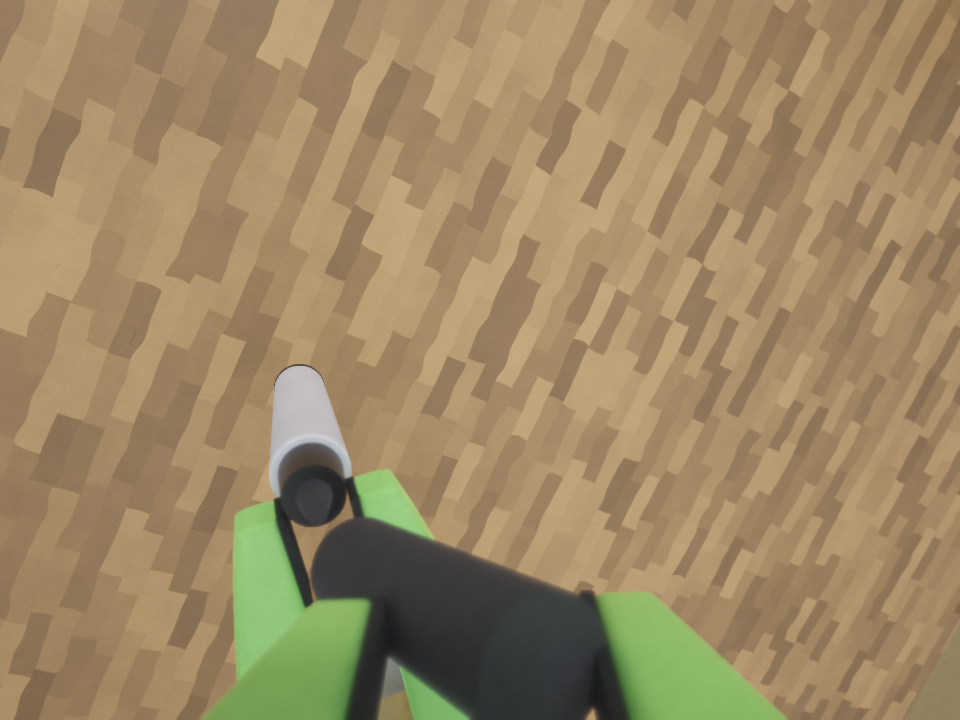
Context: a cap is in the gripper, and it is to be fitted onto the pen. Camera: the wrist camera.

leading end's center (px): (359, 566)
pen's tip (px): (316, 514)
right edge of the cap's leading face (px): (403, 550)
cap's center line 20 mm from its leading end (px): (417, 598)
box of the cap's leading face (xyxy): [310, 516, 404, 617]
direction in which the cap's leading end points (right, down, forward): [-0.53, 0.03, 0.84]
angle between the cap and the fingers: 36°
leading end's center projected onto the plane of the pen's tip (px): (355, 550)
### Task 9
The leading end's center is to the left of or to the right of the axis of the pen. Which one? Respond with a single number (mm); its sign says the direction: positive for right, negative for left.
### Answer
5
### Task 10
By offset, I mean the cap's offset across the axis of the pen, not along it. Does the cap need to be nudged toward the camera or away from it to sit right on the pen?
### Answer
Toward it
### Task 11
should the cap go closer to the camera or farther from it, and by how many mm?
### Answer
closer to the camera, 8 mm
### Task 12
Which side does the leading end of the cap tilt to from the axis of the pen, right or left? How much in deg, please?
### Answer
18° left
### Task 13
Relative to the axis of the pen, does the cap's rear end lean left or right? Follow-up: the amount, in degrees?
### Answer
18° right
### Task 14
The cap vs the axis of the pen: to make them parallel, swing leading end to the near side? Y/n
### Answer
yes
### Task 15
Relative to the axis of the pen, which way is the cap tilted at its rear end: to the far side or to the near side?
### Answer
near side
